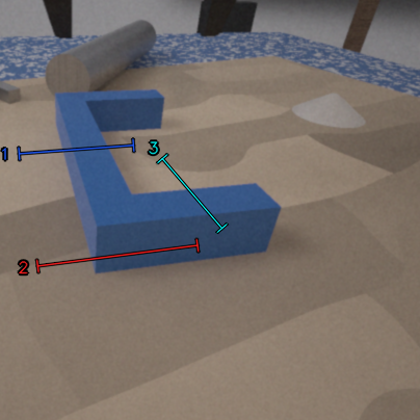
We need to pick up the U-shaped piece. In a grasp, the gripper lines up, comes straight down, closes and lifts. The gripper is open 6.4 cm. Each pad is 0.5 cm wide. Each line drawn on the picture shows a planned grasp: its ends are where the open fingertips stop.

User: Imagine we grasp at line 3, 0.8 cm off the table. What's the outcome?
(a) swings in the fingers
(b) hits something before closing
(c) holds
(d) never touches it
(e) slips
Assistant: b
